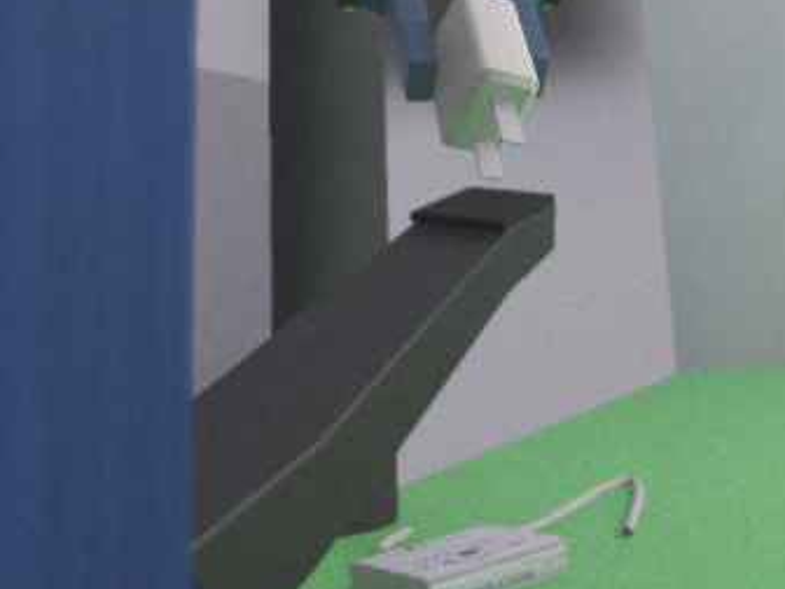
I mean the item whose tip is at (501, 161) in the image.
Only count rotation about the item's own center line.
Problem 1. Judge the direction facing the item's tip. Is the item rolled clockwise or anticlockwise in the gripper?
Clockwise
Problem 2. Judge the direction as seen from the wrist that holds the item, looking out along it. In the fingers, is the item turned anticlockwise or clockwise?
Anticlockwise
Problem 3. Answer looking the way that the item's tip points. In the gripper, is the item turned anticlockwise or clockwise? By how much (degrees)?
Anticlockwise, 18°
